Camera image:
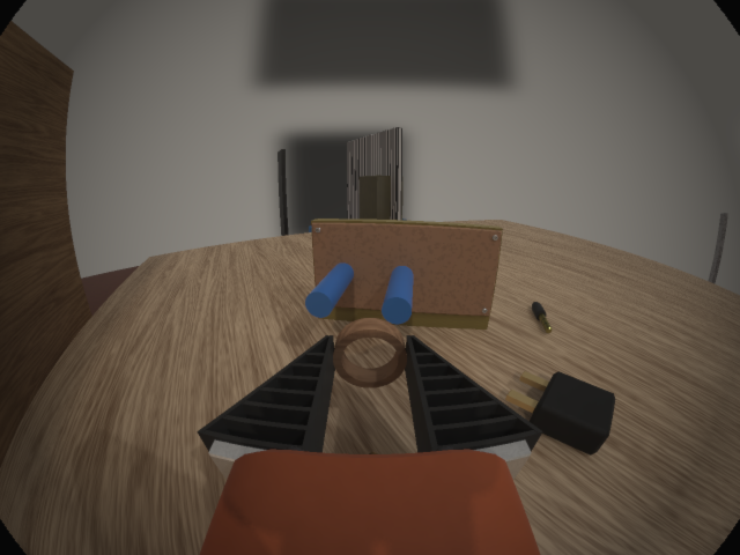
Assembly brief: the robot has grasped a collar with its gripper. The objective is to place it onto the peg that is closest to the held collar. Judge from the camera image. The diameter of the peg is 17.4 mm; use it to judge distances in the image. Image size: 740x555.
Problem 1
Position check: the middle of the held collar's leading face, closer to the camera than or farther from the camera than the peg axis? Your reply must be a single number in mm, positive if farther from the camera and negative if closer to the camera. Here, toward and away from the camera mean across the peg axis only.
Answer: +2.6

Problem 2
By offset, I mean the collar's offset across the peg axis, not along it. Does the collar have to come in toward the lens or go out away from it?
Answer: in

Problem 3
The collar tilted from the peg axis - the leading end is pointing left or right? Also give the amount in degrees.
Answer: 9° left

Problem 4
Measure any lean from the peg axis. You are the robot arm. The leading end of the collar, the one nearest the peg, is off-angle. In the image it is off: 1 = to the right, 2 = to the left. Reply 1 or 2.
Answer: 2

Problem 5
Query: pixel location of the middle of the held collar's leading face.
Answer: (369,347)

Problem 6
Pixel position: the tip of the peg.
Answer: (396,311)

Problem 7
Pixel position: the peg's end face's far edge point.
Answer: (393,323)

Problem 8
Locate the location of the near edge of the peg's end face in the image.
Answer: (399,297)

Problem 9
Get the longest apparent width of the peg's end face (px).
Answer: 30

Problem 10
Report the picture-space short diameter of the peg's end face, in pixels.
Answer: 27

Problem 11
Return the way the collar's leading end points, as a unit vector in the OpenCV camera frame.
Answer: [0.00, -0.34, 0.94]

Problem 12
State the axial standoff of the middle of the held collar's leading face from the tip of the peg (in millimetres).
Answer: 37.7

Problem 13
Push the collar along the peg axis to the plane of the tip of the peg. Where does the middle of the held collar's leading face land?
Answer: (380,311)

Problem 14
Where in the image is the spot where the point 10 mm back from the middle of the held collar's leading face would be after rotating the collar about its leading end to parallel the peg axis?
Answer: (366,360)
